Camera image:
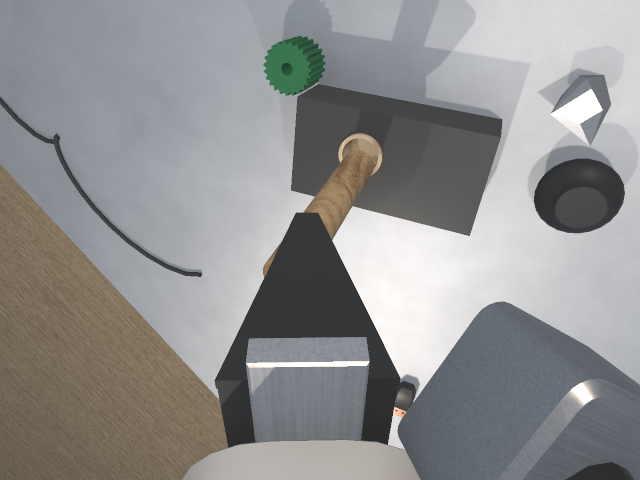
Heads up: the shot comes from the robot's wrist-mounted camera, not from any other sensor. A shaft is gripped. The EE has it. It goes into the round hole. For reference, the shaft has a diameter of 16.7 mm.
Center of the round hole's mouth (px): x=359, y=156
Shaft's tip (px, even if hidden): x=359, y=163
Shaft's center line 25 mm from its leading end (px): x=345, y=184
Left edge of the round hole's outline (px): x=342, y=154
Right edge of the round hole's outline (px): x=377, y=158
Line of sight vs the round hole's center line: 25 degrees
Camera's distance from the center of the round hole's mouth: 25.6 cm
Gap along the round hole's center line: 7 mm
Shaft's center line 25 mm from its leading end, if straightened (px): x=345, y=181
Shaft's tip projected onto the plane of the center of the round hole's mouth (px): x=362, y=159
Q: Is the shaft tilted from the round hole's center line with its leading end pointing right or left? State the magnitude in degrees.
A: 0 degrees
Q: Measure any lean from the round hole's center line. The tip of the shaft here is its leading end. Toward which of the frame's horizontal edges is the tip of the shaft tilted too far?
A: Toward the top edge
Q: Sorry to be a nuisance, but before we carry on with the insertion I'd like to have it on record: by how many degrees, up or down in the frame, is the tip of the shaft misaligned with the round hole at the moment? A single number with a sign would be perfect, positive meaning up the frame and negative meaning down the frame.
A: +5°
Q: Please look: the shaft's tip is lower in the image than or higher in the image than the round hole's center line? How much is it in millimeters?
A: 1 mm lower
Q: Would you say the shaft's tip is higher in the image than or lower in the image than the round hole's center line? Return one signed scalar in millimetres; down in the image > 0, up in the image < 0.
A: 1
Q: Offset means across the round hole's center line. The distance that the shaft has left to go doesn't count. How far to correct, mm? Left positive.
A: 2 mm
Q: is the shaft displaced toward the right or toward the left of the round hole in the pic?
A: toward the right
